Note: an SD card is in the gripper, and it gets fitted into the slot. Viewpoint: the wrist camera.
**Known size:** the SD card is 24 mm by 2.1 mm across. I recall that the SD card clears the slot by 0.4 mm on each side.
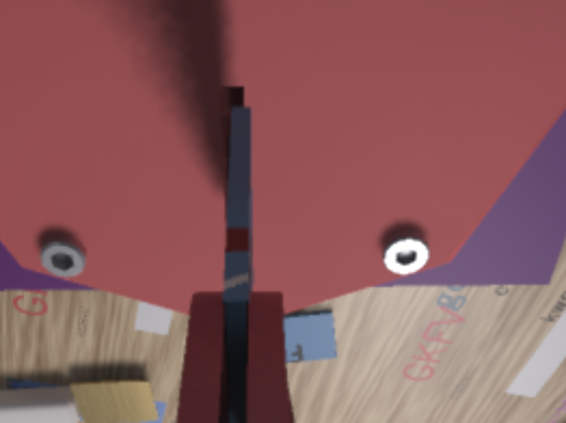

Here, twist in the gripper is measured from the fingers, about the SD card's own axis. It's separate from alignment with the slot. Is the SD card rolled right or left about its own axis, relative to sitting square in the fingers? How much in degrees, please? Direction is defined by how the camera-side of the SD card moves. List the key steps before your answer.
Across its leading end, its midline runs from (235, 197) to (252, 197)
Square in the fingers, that would run from (235, 197) to (252, 197)
So it's rolled about 0°
Answer: 0 deg
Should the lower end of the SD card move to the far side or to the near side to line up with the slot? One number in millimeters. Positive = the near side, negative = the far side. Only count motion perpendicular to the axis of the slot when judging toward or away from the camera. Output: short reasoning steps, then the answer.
Leading end at (243, 197), slot at (234, 176)
Gap along the axis ≈ 8.0 mm
Pushed straight in, it lands at (244, 161)
Its miss has a component of 15.2 px to the near side
Scale that way ≈ 6.75 px/mm
Offset = 15.2 / 6.75 = 2.3 mm
Answer: -2.3
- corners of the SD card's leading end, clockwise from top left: (232, 105), (251, 105), (253, 274), (237, 274)
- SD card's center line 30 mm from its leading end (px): (239, 380)
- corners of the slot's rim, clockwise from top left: (219, 86), (244, 85), (247, 252), (226, 252)
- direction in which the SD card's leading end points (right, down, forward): [0.02, -0.73, 0.68]
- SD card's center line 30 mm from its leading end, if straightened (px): (241, 380)
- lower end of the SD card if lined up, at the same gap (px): (233, 212)
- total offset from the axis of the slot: 2.6 mm
